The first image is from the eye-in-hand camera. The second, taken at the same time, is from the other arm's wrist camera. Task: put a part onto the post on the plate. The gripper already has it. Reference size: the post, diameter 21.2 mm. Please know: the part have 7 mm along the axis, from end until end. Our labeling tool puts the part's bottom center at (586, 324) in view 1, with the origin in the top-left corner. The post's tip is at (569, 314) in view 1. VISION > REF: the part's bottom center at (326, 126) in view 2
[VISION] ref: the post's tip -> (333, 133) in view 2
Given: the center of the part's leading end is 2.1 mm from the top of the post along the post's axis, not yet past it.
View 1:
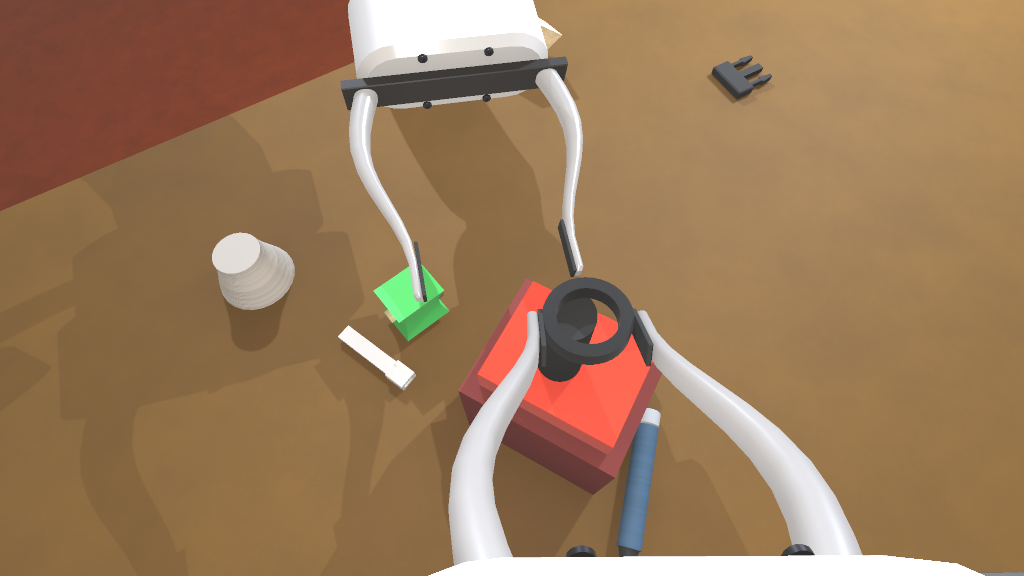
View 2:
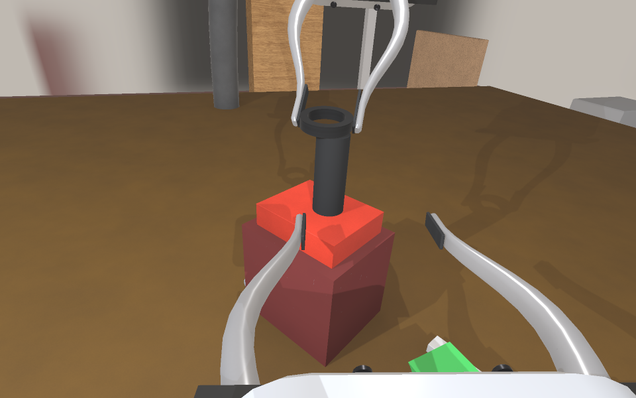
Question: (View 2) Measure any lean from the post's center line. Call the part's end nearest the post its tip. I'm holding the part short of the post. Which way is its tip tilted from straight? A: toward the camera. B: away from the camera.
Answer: B
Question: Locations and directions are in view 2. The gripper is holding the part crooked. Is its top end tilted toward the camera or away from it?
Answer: toward
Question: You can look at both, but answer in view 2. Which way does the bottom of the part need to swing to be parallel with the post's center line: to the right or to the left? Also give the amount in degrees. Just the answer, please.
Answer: left, 0.5 deg
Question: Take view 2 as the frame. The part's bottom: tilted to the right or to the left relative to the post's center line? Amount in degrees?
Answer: right, 0.5 deg
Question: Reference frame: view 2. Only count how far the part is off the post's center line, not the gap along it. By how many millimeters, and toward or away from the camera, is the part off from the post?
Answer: 5.8 mm away from the camera.
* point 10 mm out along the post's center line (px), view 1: (572, 303)
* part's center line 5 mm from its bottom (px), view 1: (587, 317)
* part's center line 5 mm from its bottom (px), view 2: (326, 119)
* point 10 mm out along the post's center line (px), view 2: (334, 117)
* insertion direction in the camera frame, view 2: [-0.05, 0.87, 0.48]
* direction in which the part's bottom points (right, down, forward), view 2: [-0.04, 0.81, 0.59]
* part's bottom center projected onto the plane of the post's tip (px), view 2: (325, 129)
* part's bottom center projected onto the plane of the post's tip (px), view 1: (585, 326)
